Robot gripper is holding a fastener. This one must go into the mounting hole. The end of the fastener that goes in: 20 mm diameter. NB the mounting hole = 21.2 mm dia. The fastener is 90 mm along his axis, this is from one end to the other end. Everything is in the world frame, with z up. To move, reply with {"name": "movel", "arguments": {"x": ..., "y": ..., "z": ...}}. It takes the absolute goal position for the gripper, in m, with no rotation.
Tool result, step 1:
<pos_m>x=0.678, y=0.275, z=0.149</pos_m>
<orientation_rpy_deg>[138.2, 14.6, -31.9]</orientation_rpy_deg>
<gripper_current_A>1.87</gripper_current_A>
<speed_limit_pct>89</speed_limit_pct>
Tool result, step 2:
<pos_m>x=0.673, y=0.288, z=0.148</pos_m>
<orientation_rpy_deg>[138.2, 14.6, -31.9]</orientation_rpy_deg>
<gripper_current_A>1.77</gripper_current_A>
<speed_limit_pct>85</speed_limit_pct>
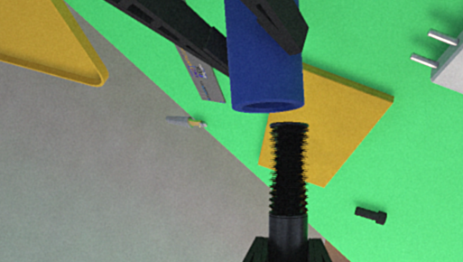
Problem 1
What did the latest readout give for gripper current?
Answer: 1.77 A

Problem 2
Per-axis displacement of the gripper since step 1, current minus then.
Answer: x=-0.005, y=0.013, z=-0.001

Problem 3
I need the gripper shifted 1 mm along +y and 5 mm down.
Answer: {"name": "movel", "arguments": {"x": 0.673, "y": 0.289, "z": 0.143}}
